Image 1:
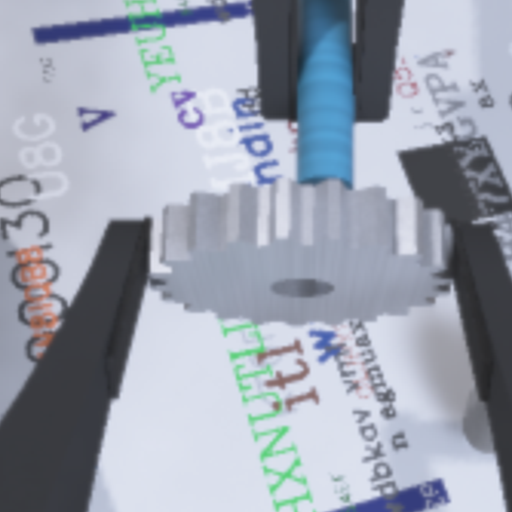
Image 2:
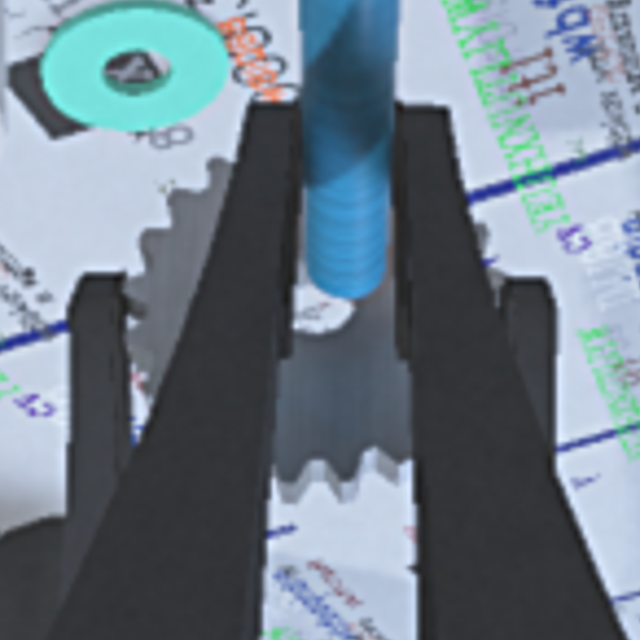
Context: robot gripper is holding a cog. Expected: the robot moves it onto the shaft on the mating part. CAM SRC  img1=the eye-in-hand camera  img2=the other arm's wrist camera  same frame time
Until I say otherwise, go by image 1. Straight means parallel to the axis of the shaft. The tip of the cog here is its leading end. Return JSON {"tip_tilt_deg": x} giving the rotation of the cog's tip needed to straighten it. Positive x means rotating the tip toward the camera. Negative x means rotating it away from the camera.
{"tip_tilt_deg": -5}
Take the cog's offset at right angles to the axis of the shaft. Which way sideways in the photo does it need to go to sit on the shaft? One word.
right
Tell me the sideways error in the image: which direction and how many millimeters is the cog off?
Left, 4 mm
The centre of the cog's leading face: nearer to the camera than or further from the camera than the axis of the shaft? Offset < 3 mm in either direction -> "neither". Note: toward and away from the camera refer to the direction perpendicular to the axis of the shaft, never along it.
neither
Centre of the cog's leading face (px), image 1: (301, 235)
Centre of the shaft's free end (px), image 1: (325, 189)
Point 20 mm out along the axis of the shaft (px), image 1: (324, 297)
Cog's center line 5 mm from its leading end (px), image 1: (301, 263)
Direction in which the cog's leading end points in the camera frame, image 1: [0.00, -0.93, 0.37]
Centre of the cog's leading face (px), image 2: (315, 294)
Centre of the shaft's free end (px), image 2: (345, 263)
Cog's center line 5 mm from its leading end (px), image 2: (316, 309)
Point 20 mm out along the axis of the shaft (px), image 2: (344, 335)
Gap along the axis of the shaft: 9 mm
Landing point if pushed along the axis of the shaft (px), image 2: (314, 261)
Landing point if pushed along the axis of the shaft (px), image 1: (302, 190)
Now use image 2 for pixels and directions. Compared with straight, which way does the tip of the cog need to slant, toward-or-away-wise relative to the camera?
Away from the camera
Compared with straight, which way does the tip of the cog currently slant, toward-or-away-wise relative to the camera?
Toward the camera
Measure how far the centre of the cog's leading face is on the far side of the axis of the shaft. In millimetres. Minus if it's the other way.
0
